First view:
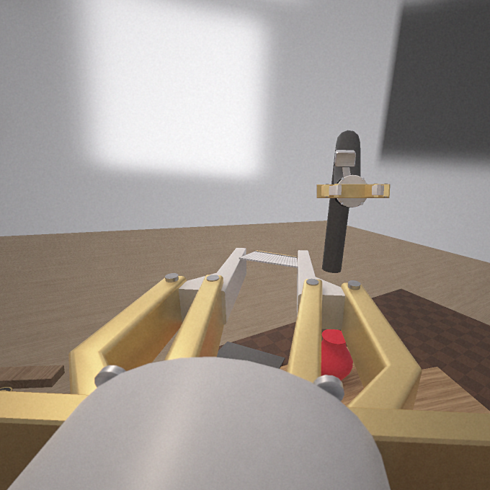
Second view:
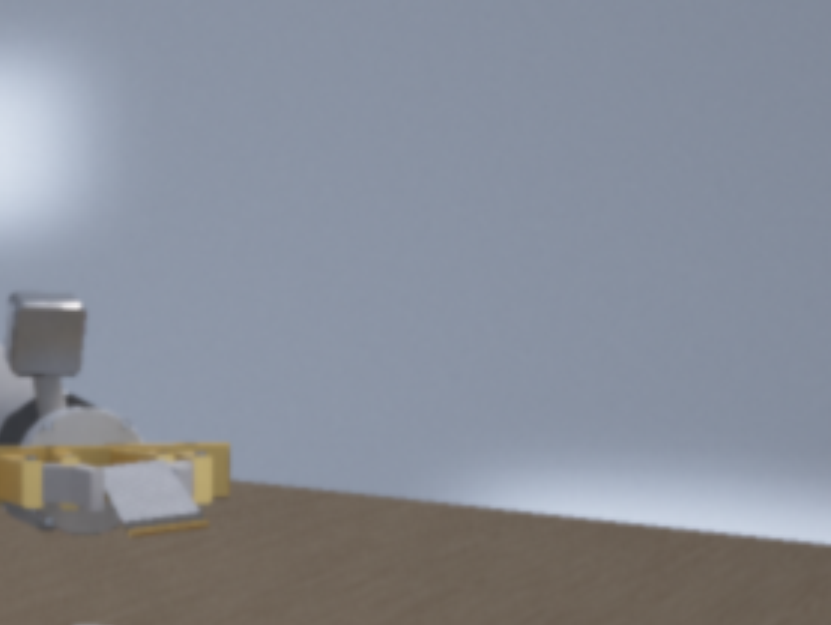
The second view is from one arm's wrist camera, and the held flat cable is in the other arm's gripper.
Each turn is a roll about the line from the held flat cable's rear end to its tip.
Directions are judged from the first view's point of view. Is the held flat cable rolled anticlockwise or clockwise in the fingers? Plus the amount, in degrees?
6° clockwise
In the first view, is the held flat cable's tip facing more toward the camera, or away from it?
Away
